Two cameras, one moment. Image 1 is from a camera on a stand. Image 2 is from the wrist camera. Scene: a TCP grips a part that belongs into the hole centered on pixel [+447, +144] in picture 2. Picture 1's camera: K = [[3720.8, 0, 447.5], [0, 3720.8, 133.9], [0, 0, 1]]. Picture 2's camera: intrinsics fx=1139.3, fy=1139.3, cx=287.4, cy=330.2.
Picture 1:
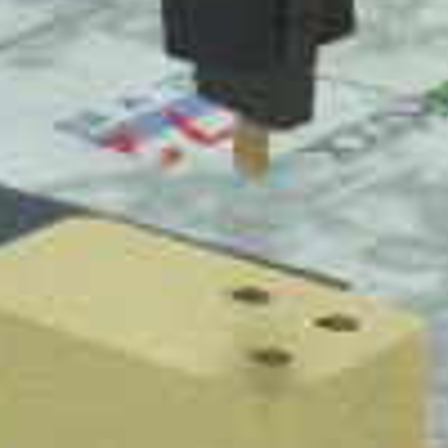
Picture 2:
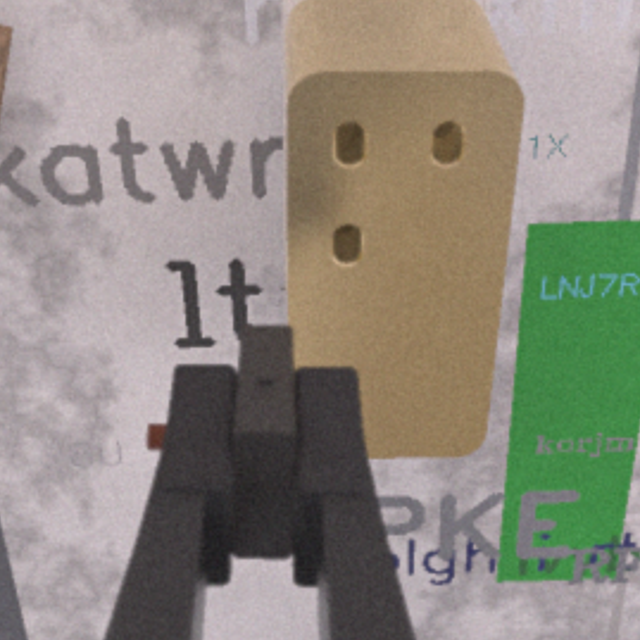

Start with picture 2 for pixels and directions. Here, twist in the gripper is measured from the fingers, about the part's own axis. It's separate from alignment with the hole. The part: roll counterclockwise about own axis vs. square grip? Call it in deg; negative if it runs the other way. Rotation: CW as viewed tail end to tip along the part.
0

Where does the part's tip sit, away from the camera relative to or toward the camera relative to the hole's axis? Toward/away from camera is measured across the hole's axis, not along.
Away

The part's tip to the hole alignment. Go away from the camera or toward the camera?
Toward

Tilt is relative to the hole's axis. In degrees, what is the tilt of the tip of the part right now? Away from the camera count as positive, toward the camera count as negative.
+7°

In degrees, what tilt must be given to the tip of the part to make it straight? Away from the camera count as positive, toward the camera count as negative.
-7°
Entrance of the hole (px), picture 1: (269, 356)
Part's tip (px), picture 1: (249, 170)
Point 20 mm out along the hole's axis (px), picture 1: (262, 186)
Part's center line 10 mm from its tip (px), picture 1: (254, 92)
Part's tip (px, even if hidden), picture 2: (266, 349)
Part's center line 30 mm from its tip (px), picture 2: (263, 492)
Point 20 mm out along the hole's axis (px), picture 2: (471, 225)
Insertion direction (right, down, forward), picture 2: [0.00, -0.55, 0.84]
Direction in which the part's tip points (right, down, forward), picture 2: [-0.01, -0.44, 0.90]
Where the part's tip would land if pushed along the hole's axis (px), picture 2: (267, 303)
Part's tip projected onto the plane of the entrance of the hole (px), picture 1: (253, 252)
